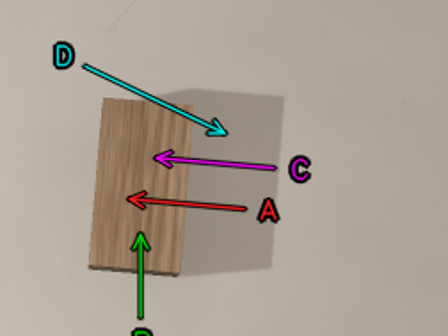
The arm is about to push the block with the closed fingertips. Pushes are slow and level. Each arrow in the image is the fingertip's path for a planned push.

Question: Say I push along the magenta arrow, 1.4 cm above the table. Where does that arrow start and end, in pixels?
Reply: From [274, 168] to [156, 157]

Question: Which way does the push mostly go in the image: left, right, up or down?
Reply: left

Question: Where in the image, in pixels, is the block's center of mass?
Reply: [140, 188]

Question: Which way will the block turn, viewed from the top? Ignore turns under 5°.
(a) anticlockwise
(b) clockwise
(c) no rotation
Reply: a
